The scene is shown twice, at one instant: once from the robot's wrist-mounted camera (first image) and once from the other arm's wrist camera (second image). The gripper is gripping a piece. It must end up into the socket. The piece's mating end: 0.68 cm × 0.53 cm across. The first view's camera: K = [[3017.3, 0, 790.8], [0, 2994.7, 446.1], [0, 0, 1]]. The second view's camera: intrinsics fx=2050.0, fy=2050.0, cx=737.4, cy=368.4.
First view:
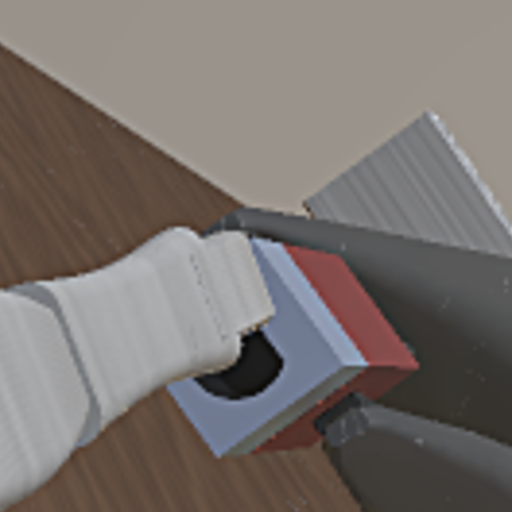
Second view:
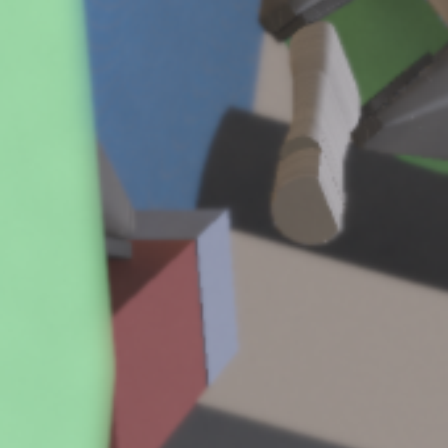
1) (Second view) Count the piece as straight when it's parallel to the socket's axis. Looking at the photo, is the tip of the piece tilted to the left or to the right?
To the right.

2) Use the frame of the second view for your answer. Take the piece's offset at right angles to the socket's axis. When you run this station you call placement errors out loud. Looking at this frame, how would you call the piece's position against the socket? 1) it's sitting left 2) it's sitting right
2

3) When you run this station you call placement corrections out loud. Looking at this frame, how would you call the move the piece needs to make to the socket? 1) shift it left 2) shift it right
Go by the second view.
1

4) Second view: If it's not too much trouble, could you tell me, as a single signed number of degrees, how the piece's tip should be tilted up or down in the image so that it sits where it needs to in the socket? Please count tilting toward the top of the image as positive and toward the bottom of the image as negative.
+5°

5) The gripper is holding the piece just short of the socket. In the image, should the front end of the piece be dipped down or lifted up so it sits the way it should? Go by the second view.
up

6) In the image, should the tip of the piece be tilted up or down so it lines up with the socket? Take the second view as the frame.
up
